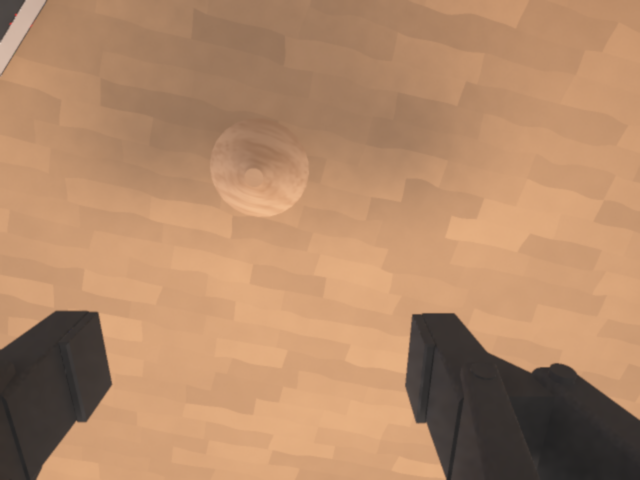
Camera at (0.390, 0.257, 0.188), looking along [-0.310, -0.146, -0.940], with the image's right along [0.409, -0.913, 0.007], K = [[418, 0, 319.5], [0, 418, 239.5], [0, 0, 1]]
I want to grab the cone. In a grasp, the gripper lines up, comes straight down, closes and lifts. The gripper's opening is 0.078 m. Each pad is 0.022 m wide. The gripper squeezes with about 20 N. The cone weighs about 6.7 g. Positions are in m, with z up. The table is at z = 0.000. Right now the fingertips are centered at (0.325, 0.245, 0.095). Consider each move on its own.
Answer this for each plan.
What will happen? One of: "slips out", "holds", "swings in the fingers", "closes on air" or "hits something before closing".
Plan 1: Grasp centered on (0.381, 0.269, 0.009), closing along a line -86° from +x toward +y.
closes on air
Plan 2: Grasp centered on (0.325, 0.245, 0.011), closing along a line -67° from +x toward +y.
closes on air
